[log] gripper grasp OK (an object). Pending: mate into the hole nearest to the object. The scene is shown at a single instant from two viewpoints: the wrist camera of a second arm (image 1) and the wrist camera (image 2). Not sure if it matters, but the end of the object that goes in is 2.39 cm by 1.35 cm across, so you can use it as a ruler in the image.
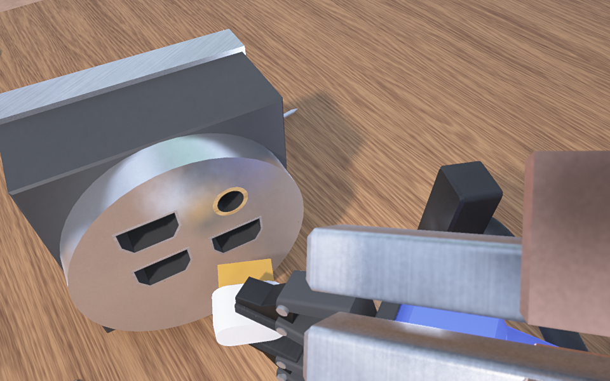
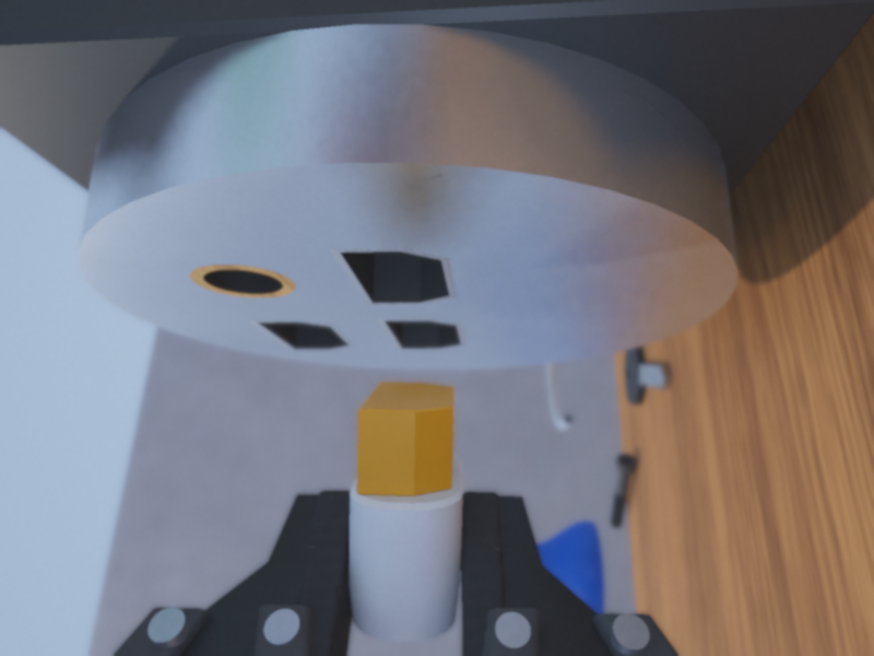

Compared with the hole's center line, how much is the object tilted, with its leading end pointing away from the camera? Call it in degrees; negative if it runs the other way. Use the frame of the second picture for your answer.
-20
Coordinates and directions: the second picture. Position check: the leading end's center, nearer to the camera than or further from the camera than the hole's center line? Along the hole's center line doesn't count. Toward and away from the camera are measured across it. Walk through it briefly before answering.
The second picture: leading end at [412, 394], hole at [401, 279]
The first picture: leading end at [245, 270], hole at [237, 237]
Let g be the gap along the axis, d the offset away from the second picture's camera, and s the offset to the right in the second picture
s ≈ 2.2 mm
In the second picture it looks 18.2 mm out along the axis: 0.94 g + 0.33 d = 18.2
In the first picture it looks -4.6 mm across the axis (right is positive): -0.94 d - 0.34 s = -4.6
Solving: g = 17.9 mm, d = 4.1 mm
Final answer: Further
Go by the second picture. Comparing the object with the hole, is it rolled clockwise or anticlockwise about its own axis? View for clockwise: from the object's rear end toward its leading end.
Clockwise
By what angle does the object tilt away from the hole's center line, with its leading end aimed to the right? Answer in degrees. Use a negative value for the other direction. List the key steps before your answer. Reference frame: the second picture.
Leading end at [412, 394]
30 mm back along its center line: [408, 575]
If it were straight, that would be at [406, 597]
The difference has a component of 2.2 px to the right
At about 6.43 px/mm, that's 2.2 / 6.43 = 0.3 mm
Its rear end leans asin(0.3 / 30) = 1° that way, so its leading end points to the left
Final answer: -1
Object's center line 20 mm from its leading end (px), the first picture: [248, 307]
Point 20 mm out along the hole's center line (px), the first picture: [255, 267]
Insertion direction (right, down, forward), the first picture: [-0.49, -0.64, 0.59]
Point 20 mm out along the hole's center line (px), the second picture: [397, 403]
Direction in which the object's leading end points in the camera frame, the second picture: [0.02, -1.00, -0.08]
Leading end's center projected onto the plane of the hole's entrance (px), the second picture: [415, 288]
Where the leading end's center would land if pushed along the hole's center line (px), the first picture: [229, 242]
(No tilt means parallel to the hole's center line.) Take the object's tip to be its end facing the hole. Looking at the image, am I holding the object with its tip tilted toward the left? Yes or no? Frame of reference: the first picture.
No
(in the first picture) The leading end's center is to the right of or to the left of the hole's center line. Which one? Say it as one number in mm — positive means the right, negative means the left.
-4.6
